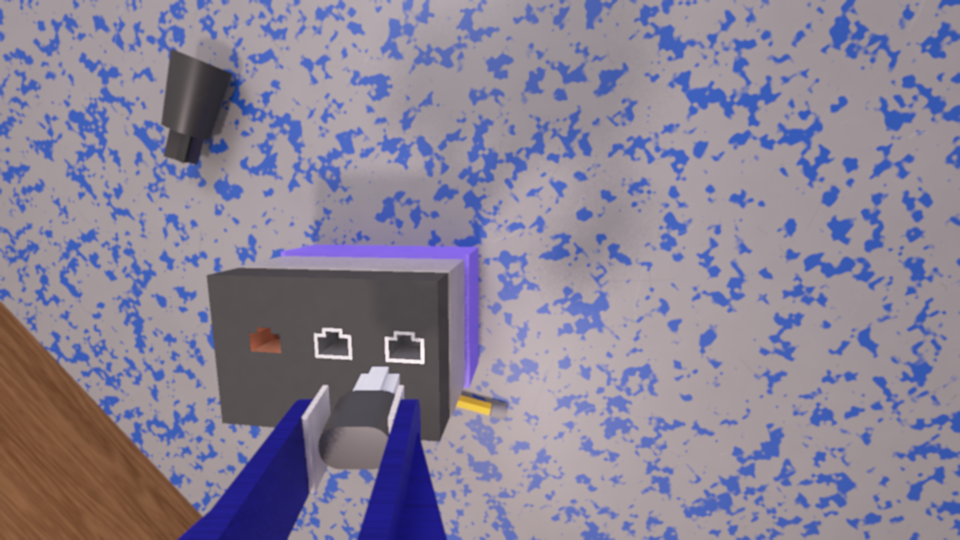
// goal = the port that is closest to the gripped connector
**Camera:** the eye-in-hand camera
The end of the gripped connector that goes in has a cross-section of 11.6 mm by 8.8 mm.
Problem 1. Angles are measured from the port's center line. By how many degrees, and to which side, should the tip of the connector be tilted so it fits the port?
9° to the right

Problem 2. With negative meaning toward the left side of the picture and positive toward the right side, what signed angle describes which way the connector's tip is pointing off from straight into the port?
-9°

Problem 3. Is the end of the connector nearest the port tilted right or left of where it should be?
left

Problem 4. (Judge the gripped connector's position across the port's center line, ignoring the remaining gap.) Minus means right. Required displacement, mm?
-1 mm

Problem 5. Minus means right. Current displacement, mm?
1 mm

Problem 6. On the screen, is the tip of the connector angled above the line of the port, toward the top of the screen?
Yes

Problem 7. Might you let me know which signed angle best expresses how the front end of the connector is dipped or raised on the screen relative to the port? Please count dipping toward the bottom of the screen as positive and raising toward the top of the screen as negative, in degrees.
-4°

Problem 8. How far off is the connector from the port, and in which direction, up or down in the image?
4 mm down

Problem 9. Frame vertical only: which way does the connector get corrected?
Toward the top
